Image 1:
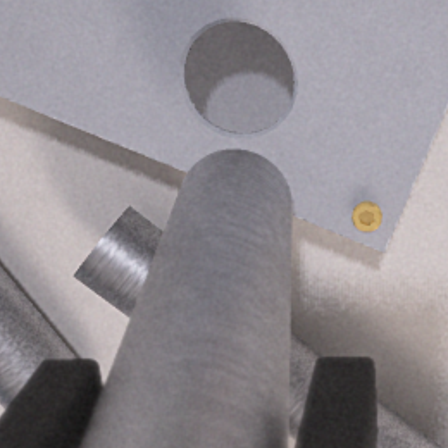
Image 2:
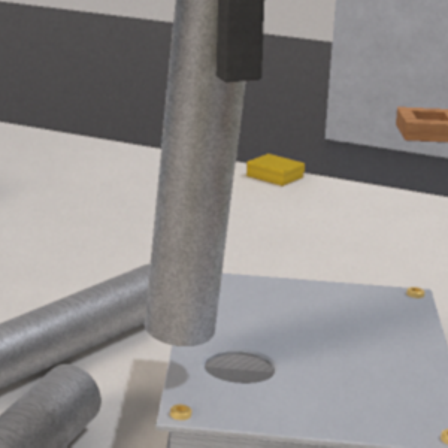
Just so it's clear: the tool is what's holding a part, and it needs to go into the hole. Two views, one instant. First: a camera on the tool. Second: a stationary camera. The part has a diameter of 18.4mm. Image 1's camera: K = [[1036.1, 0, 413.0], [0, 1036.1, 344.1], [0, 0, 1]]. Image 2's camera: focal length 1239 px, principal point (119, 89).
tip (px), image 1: (236, 204)
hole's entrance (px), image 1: (238, 79)
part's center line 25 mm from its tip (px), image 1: (226, 254)
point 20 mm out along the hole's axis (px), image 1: (214, 104)
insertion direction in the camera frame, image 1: [0.03, -0.42, 0.91]
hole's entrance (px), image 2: (239, 365)
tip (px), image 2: (179, 326)
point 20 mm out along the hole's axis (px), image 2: (243, 295)
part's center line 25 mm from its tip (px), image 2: (189, 241)
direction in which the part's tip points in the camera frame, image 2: [-0.08, 0.93, 0.37]
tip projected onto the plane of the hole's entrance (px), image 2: (177, 373)
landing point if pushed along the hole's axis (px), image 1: (250, 182)

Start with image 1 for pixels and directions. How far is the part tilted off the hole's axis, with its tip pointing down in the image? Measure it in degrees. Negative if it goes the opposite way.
0.6

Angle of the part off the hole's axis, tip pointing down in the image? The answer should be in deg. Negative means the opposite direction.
0.6

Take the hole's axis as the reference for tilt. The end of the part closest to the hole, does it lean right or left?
It leans left.

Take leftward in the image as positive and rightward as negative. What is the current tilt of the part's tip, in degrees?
7.4°

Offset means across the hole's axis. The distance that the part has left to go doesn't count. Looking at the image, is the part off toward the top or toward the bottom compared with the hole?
It's off toward the bottom of the image.

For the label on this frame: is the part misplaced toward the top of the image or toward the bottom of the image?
Bottom

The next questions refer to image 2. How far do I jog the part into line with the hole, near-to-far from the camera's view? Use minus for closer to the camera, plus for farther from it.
+7 mm

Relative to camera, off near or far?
Near
